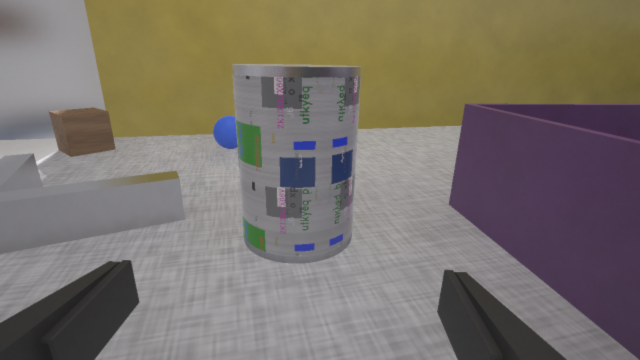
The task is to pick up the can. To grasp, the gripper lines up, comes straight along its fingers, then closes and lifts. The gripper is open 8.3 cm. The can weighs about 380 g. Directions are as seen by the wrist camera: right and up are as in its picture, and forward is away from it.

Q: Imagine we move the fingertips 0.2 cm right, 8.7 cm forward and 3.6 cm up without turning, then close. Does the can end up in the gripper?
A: No.

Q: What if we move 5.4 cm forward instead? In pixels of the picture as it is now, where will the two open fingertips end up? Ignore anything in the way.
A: (204, 243) and (395, 249)
